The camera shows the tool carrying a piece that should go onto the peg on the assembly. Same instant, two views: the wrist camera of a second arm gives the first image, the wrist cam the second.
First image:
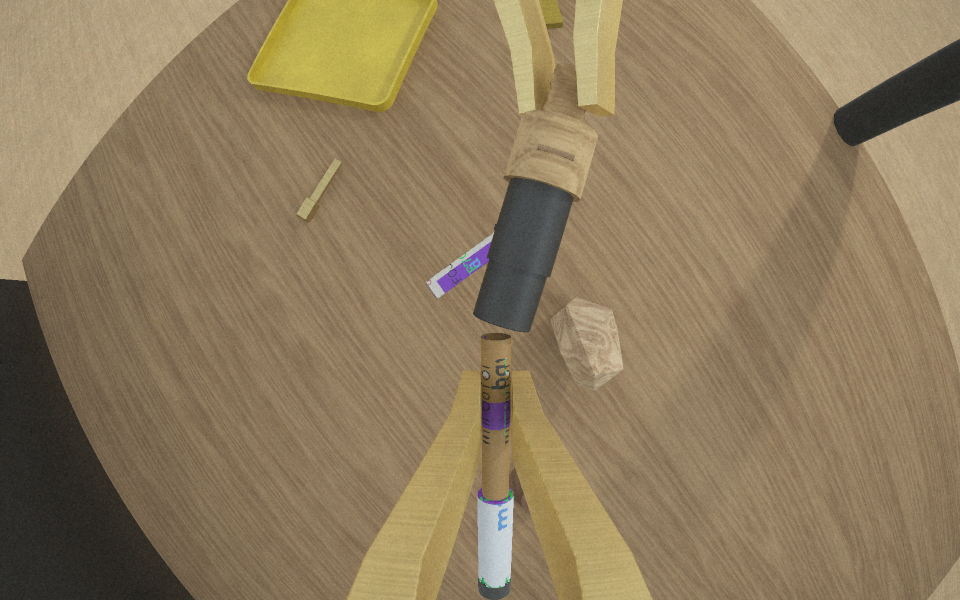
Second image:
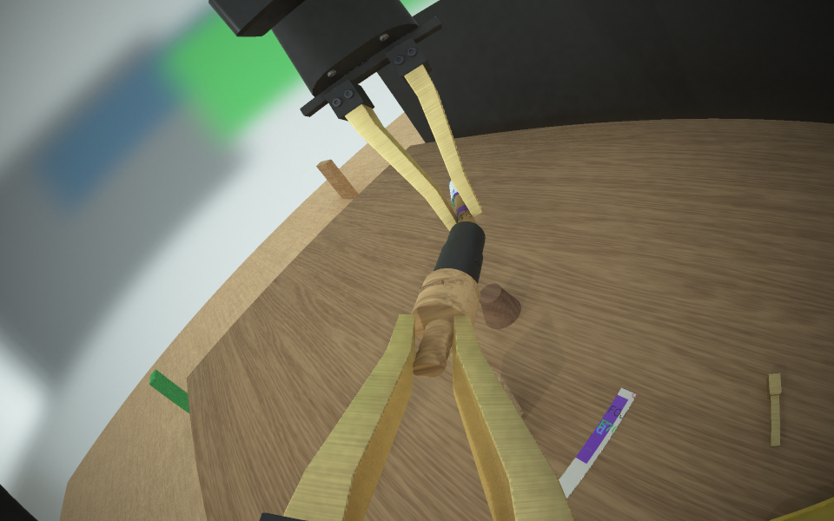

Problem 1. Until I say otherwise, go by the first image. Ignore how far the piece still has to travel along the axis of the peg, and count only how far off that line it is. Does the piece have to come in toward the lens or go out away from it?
in

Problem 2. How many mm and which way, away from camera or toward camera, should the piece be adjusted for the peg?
1.2 mm toward the camera.

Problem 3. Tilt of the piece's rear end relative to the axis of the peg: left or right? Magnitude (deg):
17.2° right

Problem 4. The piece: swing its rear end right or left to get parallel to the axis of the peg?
left

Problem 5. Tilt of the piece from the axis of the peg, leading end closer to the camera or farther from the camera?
closer
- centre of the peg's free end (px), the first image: (495,336)
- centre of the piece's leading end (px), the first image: (501,322)
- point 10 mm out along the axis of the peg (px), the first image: (495,304)
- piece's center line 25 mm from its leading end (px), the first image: (525,245)
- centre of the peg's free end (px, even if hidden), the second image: (468,230)
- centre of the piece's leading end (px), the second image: (467,236)
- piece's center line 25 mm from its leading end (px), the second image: (459,265)
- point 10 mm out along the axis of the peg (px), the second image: (470,237)
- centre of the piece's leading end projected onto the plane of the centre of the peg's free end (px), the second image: (466,233)
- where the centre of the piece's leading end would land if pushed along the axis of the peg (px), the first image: (501,335)

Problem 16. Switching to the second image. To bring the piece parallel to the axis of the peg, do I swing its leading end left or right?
left

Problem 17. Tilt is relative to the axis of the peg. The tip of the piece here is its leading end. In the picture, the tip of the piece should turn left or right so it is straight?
left
